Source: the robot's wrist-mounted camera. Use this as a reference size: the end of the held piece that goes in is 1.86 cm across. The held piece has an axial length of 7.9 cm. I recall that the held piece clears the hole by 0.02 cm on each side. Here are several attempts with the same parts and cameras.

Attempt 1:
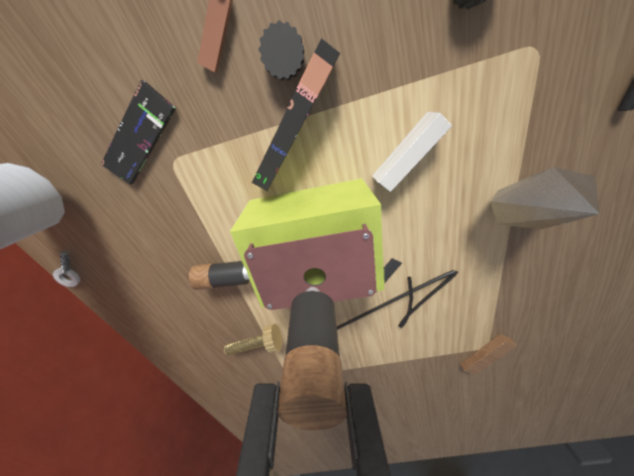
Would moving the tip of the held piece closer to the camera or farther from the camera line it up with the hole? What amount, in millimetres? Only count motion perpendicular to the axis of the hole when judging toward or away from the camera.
Farther, 5.6 mm

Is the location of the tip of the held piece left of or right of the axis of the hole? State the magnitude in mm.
Left, 1.8 mm

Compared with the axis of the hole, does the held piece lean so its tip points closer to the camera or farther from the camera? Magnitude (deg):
0°
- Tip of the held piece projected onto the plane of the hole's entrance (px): [312, 271]
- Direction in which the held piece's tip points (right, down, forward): [0.03, -0.50, 0.86]

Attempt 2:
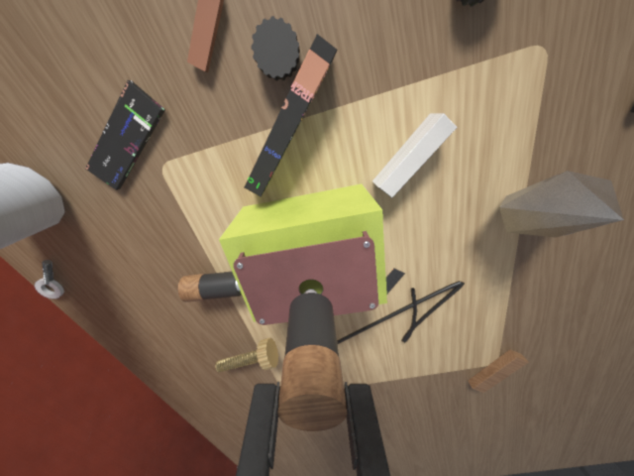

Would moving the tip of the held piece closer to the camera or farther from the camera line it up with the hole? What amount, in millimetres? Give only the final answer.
0.0 mm

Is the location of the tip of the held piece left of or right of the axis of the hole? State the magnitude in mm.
0.0 mm

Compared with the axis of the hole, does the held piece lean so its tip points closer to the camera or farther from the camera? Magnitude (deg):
0°
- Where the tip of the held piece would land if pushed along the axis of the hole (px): [310, 289]
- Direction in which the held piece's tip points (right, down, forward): [0.01, -0.47, 0.88]

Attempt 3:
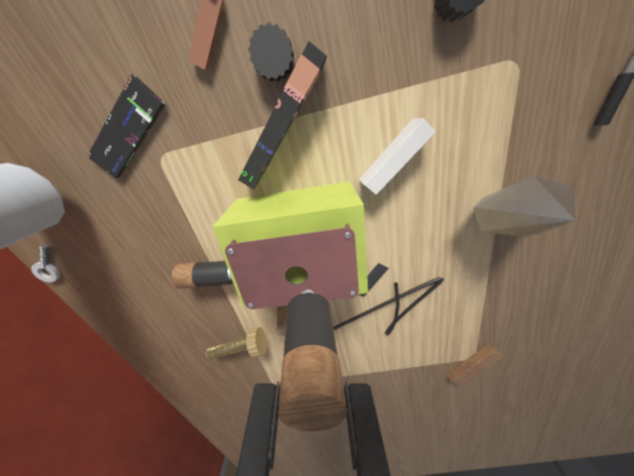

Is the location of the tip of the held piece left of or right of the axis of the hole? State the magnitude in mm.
Right, 9.6 mm
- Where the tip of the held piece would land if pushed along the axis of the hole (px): [308, 276]
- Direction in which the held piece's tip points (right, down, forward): [-0.02, -0.47, 0.88]

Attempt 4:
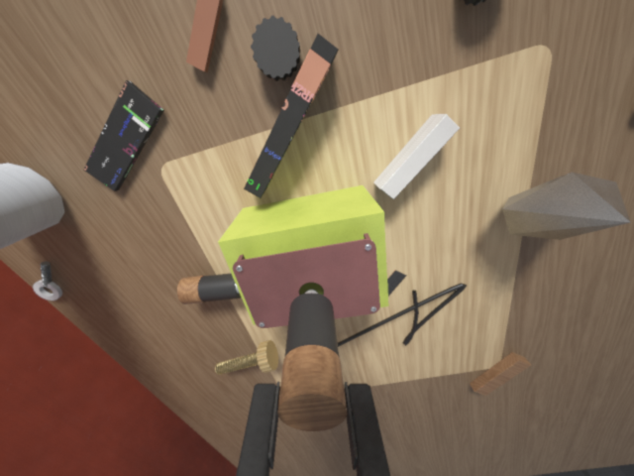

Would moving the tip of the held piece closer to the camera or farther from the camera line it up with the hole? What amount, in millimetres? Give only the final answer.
0.0 mm

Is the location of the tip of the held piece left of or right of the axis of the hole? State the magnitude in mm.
0.0 mm

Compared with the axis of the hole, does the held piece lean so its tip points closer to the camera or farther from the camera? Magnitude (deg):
0°
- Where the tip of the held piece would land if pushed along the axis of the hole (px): [311, 292]
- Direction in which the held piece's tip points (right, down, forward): [0.01, -0.47, 0.88]

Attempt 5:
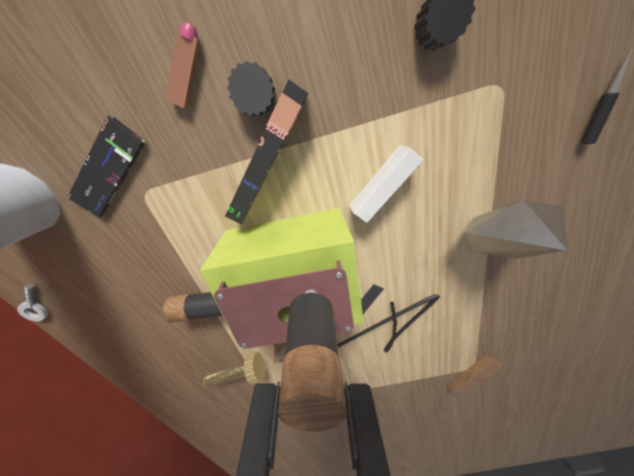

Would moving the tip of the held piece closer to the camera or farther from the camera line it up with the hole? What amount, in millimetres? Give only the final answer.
Farther, 25.2 mm

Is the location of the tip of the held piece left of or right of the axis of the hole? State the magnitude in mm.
Right, 16.7 mm

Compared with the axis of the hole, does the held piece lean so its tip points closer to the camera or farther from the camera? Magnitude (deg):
0°
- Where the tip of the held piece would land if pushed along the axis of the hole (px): [310, 290]
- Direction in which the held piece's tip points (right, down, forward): [0.01, -0.47, 0.88]

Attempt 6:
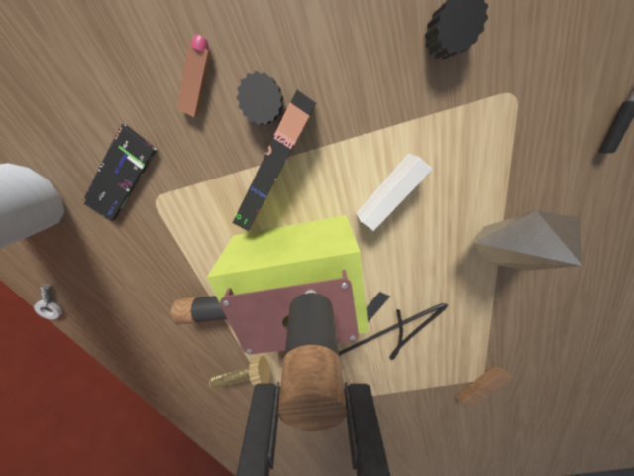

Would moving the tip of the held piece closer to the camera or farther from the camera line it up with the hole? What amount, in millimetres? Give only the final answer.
Farther, 31.5 mm

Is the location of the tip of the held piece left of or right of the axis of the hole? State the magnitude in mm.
Right, 12.3 mm

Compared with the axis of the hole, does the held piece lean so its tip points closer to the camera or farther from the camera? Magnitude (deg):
0°
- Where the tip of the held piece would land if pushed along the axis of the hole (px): [311, 293]
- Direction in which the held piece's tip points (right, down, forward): [0.01, -0.47, 0.88]

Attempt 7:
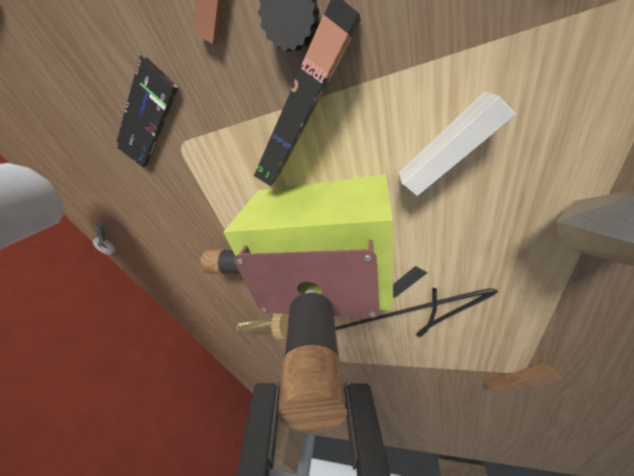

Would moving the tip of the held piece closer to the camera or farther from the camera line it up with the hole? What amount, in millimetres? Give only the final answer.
Farther, 0.3 mm

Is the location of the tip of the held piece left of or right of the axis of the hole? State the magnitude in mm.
Right, 1.8 mm

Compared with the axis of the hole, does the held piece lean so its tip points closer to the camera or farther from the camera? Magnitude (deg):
Farther, 12°
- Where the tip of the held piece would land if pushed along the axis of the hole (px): [311, 290]
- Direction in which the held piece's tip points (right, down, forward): [0.01, -0.47, 0.88]

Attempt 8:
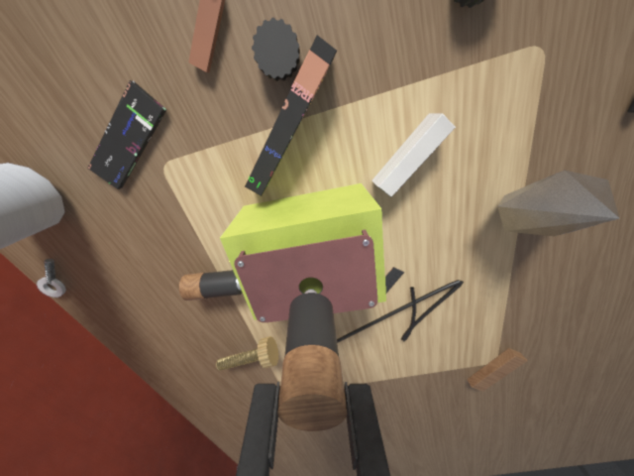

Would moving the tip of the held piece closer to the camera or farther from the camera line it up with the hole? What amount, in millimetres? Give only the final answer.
0.0 mm

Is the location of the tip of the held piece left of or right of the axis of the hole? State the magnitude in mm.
0.0 mm

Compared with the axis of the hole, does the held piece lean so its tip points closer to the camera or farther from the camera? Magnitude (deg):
0°
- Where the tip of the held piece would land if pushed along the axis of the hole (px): [310, 287]
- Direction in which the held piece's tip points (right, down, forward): [0.01, -0.47, 0.88]
